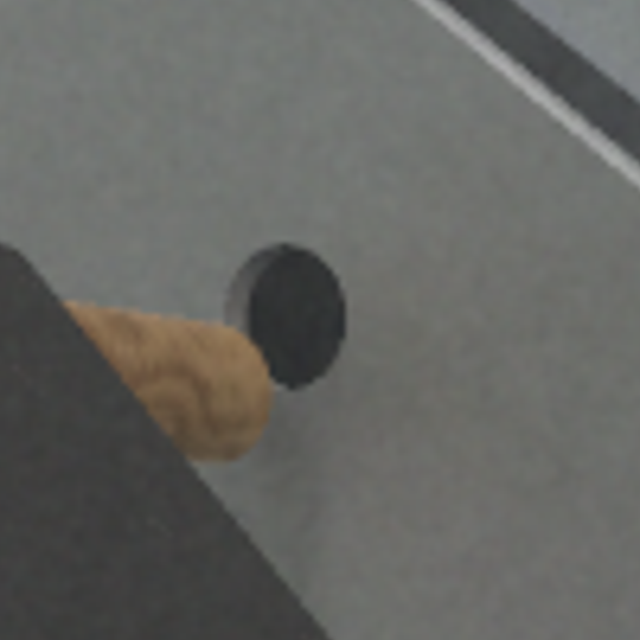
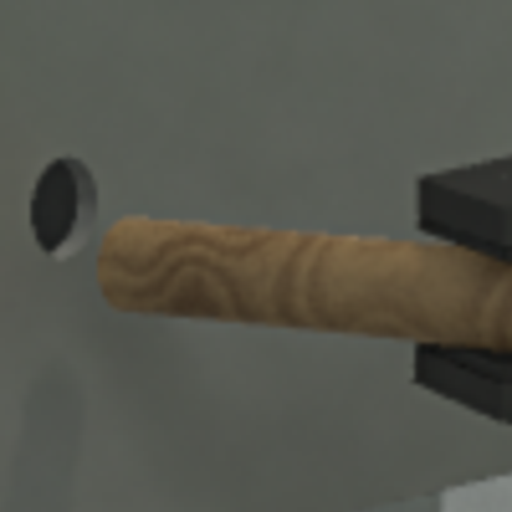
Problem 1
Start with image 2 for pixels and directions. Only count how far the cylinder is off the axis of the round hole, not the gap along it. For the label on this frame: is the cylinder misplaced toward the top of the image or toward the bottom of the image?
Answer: Bottom
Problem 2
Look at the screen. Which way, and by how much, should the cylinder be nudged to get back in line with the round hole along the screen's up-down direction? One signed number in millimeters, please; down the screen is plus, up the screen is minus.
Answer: -3.8 mm
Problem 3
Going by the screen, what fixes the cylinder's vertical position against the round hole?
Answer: Bring it higher
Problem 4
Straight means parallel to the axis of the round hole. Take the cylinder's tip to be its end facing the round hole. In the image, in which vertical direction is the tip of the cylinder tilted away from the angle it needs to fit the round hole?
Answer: Down
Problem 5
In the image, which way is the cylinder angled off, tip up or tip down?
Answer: Tip down
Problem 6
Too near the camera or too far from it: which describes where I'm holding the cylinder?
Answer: Too far from it.
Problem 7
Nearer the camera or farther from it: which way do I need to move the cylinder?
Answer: Nearer the camera.
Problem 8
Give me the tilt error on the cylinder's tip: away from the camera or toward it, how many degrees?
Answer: Toward the camera, 2°
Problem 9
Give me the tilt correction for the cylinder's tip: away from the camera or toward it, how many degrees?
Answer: Away from the camera, 2°
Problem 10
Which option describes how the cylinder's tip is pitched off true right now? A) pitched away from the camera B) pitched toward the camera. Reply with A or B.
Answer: B
